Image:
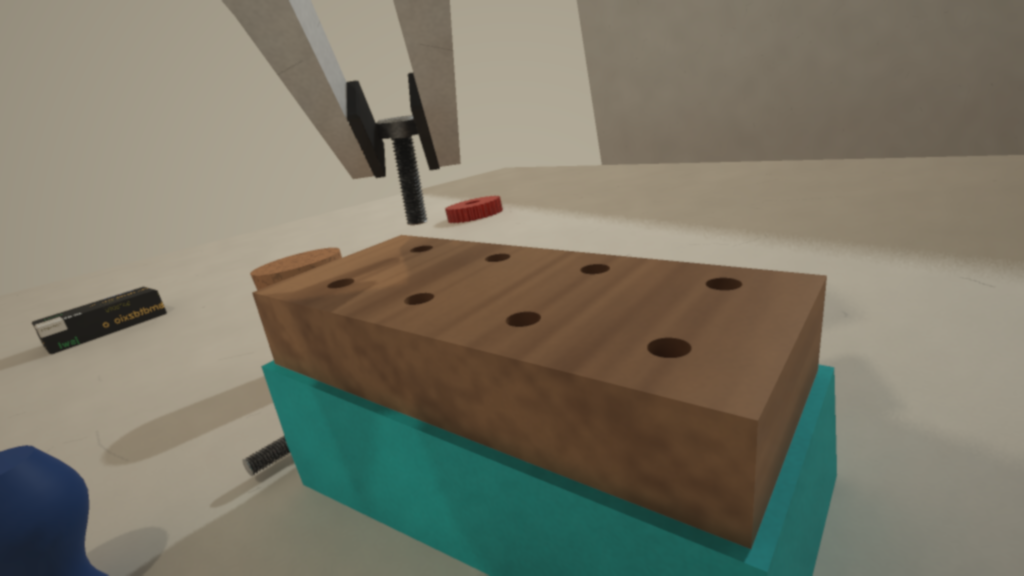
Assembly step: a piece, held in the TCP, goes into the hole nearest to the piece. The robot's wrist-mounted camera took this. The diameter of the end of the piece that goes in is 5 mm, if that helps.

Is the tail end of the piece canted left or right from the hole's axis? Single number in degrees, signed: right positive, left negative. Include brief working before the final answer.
Tip at (417, 222)
20 mm back along its center line: (400, 132)
If it were straight, that would be at (399, 132)
The difference has a component of 1.0 px right
At about 4.72 px/mm, that's 1.0 / 4.72 = 0.2 mm
Its tail end leans asin(0.2 / 20) = 1° that way, so its tip points left
Answer: +1
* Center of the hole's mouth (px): (421, 248)
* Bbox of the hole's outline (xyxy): [409, 245, 432, 252]
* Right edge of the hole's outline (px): (432, 246)
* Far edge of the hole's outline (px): (420, 245)
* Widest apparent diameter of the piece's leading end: 21 px
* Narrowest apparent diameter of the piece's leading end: 5 px
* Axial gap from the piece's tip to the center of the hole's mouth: 6.5 mm
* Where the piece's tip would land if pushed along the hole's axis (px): (422, 249)
